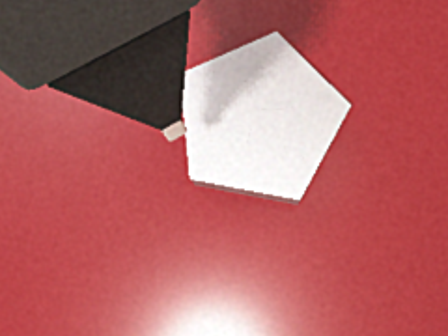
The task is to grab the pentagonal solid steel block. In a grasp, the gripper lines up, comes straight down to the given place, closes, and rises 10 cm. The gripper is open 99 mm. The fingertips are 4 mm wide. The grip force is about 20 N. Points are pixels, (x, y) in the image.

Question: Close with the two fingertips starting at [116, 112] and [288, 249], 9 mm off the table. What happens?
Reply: It slips out as the fingers close.
